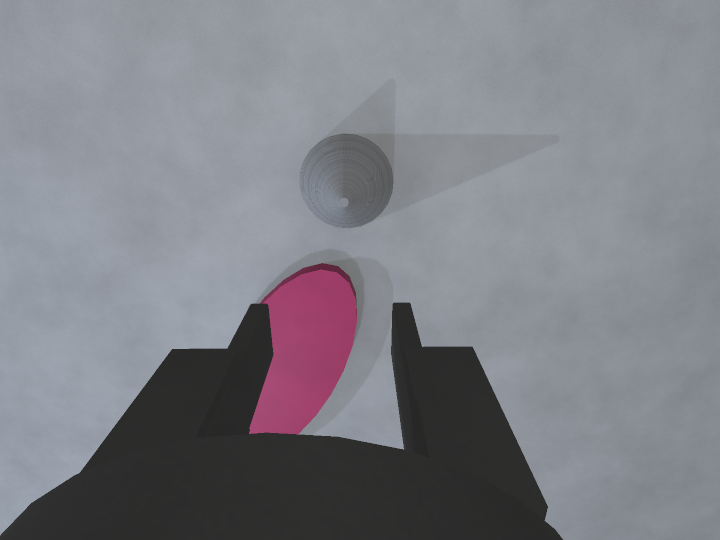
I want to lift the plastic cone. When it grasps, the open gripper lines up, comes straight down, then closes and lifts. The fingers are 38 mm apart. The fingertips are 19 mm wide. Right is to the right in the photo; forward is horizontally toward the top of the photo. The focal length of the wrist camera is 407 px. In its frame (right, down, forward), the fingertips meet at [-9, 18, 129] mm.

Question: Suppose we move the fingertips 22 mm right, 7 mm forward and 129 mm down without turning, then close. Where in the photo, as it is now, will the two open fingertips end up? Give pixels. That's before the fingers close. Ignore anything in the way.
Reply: [349, 207] and [412, 206]

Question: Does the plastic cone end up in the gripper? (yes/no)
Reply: no
